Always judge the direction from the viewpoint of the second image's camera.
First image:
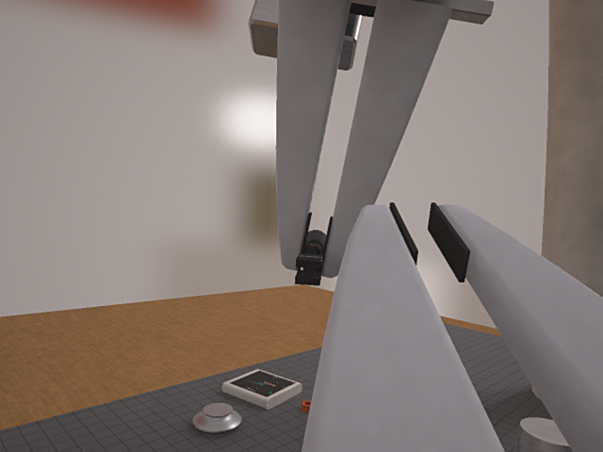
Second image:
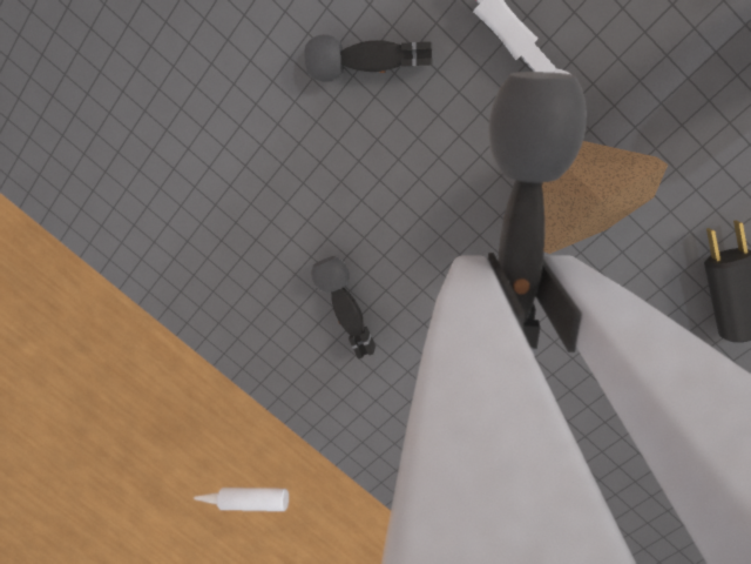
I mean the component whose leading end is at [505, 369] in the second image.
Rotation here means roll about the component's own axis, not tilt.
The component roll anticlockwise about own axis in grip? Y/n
no

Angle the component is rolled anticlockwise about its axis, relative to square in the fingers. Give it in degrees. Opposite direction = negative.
-8.1
